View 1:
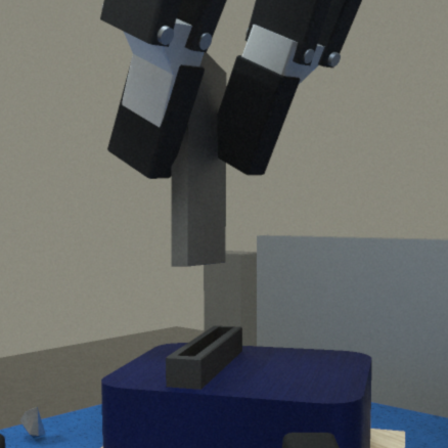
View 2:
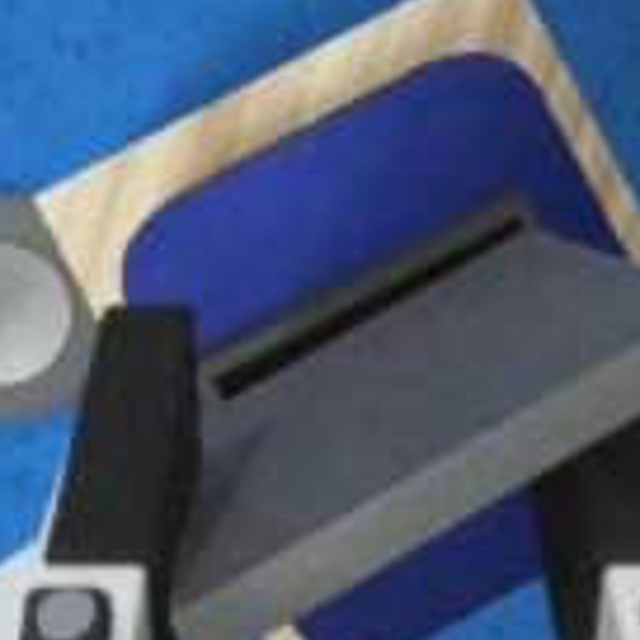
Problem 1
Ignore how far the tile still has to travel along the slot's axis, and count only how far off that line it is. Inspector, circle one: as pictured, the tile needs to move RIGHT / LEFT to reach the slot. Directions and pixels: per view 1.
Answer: Right

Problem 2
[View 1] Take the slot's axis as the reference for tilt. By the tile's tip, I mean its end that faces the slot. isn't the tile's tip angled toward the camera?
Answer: yes

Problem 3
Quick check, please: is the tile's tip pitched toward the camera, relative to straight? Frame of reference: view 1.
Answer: Yes

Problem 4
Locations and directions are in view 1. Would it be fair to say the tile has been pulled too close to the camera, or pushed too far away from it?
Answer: pulled

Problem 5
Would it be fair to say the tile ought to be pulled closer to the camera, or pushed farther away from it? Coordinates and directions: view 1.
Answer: pushed

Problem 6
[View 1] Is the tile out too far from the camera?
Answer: No
